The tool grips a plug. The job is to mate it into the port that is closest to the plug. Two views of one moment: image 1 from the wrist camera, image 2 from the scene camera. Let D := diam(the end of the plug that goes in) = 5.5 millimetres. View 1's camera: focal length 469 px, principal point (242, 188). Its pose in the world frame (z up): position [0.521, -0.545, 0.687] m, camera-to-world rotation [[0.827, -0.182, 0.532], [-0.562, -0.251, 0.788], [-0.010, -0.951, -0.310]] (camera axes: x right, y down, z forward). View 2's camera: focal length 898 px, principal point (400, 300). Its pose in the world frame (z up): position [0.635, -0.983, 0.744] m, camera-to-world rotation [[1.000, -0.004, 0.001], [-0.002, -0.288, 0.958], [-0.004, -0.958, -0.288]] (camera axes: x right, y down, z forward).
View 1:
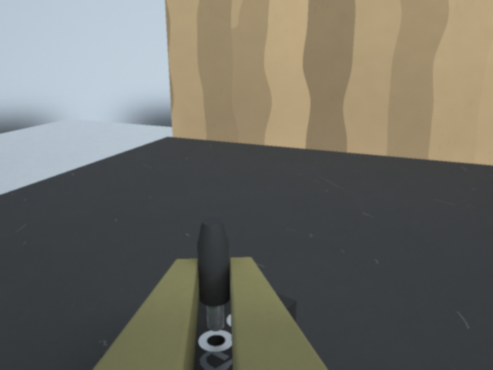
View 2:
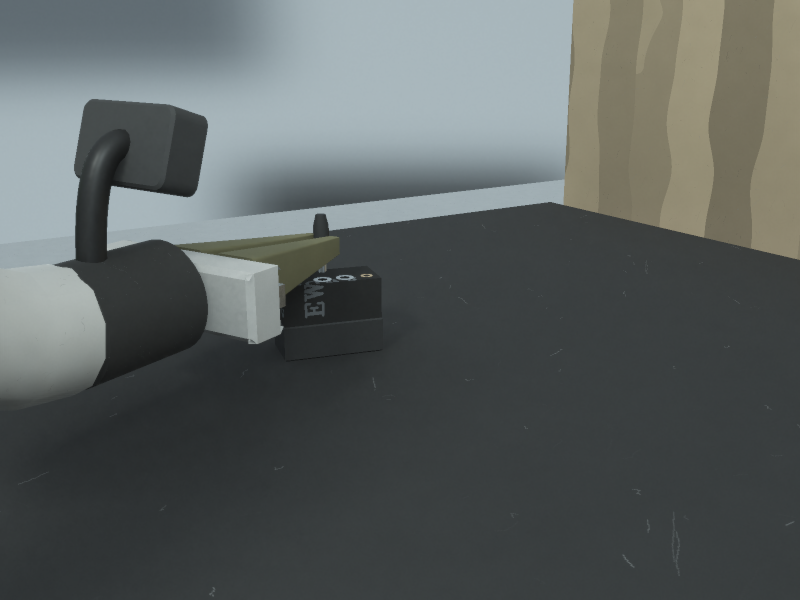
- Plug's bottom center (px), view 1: (215, 327)
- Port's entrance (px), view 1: (216, 340)
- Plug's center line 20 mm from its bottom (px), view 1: (214, 272)
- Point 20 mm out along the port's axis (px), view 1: (214, 286)
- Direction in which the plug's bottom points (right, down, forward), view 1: [0.01, 0.95, 0.31]
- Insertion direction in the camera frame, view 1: [0.01, 0.95, 0.31]
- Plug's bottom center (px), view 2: (322, 272)
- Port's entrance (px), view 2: (322, 279)
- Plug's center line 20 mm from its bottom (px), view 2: (321, 241)
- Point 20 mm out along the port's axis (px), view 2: (321, 248)
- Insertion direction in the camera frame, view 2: [0.00, 0.96, 0.29]
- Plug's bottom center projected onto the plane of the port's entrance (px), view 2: (322, 279)
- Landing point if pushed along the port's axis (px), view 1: (216, 340)
